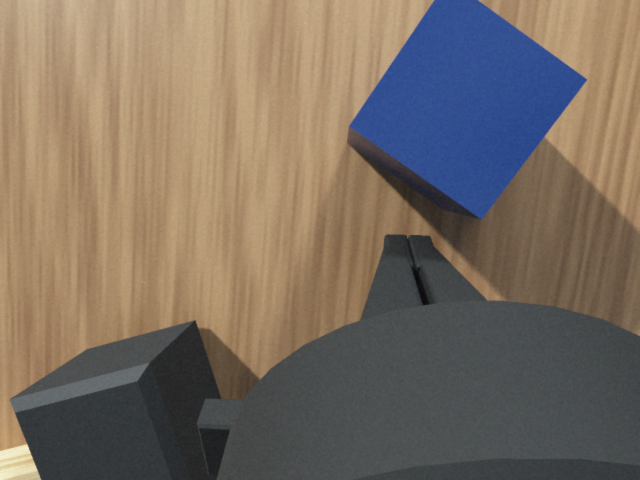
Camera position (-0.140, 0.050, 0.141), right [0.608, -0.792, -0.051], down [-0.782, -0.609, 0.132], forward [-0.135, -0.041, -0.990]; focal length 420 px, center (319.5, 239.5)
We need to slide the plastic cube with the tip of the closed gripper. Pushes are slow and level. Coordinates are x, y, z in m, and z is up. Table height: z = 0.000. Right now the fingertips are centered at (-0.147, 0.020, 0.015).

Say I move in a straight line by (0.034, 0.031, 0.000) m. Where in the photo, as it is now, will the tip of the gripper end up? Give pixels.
(393, 104)

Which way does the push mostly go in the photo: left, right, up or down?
up

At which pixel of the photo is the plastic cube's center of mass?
(445, 116)

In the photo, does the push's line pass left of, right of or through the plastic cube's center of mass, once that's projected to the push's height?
Left of it

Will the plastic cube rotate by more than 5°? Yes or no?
Yes

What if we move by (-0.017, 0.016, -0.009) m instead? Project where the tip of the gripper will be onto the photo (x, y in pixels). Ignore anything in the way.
(328, 267)

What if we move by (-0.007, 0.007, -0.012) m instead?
(369, 258)

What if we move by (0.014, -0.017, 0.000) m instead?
(477, 260)
